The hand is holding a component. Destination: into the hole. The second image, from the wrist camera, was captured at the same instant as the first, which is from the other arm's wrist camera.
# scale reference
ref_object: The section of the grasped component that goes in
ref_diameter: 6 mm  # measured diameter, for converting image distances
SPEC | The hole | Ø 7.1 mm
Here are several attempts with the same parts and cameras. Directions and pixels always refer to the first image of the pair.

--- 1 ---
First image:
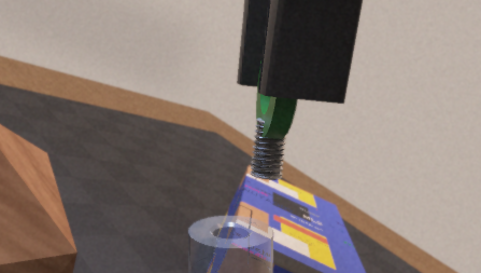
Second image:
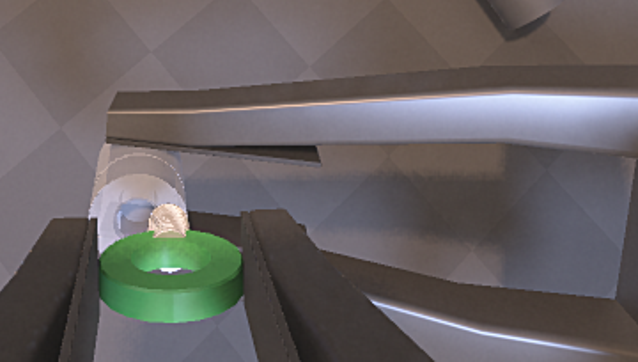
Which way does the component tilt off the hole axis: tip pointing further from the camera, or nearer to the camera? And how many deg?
Nearer, 1°
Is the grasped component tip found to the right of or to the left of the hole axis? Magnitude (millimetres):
Right, 6.3 mm
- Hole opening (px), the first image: (230, 230)
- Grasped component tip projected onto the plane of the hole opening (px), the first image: (264, 239)

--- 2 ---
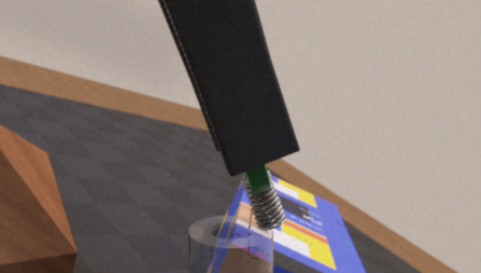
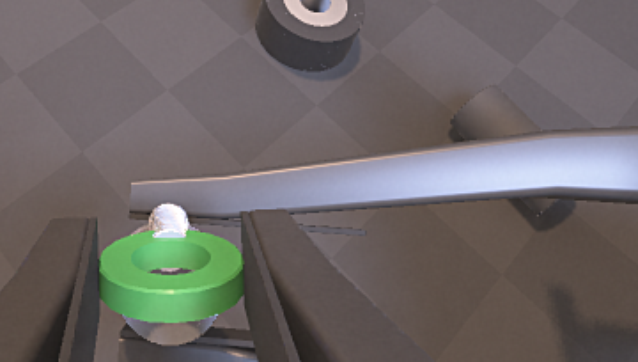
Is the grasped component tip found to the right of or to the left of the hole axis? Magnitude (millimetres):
Right, 8.0 mm
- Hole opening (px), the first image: (230, 230)
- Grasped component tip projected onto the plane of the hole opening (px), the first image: (272, 229)

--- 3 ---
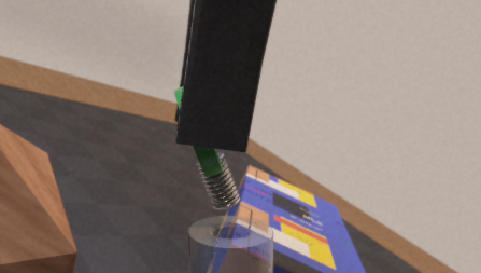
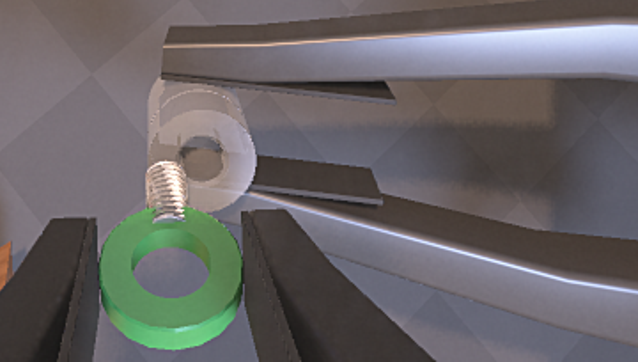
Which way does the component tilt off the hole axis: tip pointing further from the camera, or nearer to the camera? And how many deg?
Further, 3°
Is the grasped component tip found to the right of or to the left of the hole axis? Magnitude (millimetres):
Left, 0.9 mm
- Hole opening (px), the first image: (230, 230)
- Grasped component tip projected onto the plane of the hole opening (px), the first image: (226, 220)
